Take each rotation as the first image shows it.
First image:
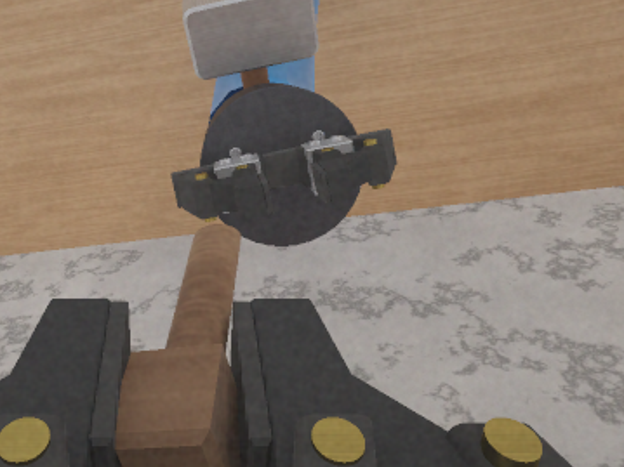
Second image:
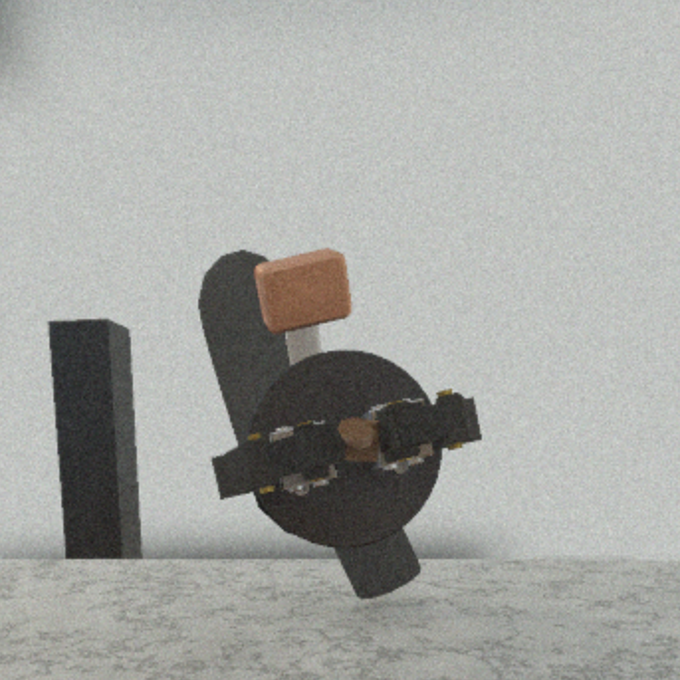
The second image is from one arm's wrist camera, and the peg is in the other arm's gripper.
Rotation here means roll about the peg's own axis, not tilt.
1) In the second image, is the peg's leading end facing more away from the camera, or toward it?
Toward
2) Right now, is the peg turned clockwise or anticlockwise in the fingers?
Anticlockwise
